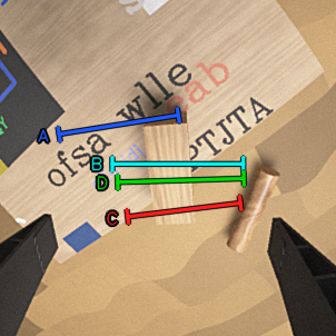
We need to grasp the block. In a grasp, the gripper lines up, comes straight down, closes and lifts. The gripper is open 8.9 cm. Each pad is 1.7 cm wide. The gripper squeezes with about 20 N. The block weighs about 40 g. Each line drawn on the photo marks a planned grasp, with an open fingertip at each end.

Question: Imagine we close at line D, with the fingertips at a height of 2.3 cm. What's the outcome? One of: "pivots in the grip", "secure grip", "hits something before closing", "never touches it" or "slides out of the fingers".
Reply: secure grip
